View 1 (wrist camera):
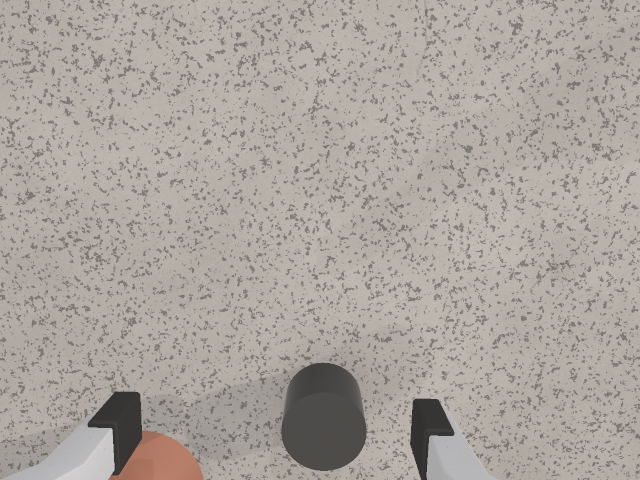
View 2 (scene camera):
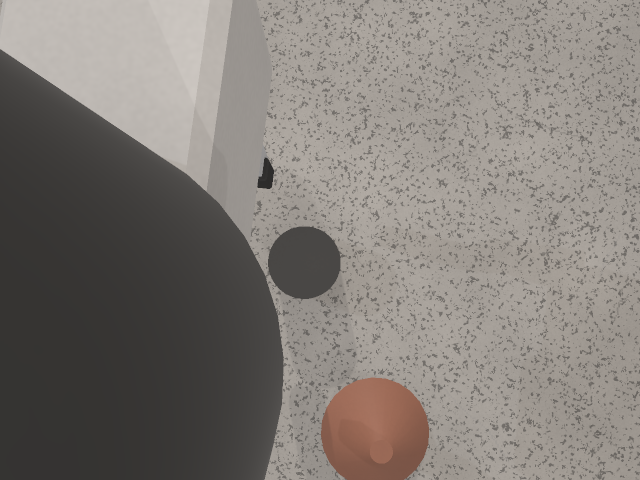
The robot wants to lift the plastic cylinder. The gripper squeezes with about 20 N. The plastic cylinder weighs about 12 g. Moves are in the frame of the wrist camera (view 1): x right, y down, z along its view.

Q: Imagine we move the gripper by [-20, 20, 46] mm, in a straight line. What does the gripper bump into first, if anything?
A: The plastic cylinder

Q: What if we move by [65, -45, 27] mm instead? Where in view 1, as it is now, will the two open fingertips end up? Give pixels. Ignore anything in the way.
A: [375, 243] and [596, 248]
